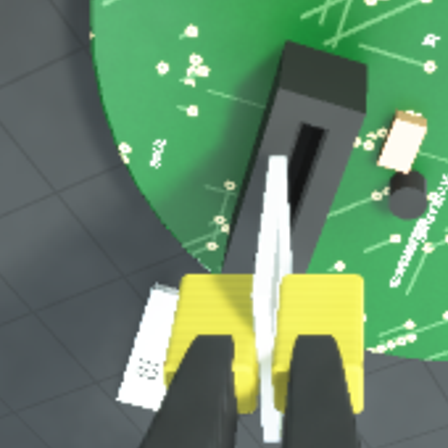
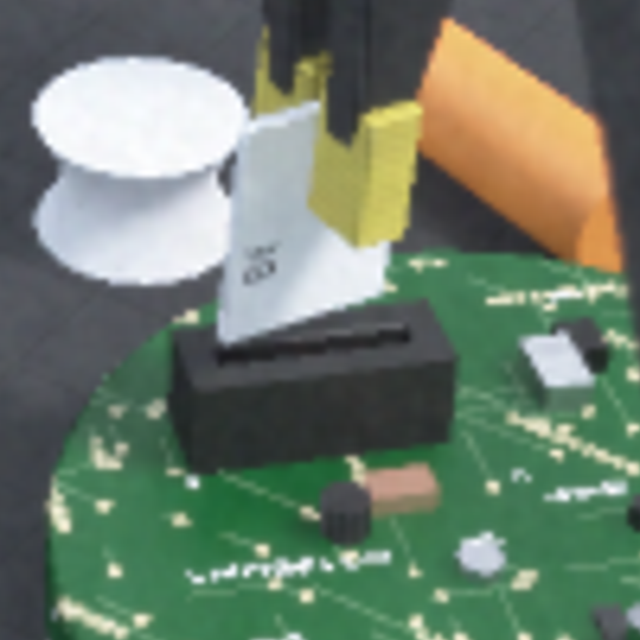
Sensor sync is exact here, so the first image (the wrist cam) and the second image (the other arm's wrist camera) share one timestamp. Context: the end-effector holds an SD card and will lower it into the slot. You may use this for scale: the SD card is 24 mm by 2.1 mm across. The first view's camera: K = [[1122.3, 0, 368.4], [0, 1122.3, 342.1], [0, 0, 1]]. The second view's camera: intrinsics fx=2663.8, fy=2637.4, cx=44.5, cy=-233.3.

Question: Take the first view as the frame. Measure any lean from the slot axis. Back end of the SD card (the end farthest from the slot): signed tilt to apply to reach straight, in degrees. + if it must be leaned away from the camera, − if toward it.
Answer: 2.7°
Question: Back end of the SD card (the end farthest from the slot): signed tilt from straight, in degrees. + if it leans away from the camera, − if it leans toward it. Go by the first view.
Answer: -2.7°
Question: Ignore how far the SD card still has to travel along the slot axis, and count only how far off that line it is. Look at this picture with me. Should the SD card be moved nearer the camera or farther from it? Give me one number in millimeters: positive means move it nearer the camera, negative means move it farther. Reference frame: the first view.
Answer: +2 mm
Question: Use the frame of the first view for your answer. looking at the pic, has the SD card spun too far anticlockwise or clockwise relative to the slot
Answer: anticlockwise
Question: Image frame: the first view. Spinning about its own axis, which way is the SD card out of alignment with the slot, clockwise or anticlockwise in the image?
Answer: It's out anticlockwise.
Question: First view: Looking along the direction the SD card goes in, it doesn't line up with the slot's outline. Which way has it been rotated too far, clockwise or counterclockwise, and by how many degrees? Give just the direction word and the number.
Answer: counterclockwise 18.3
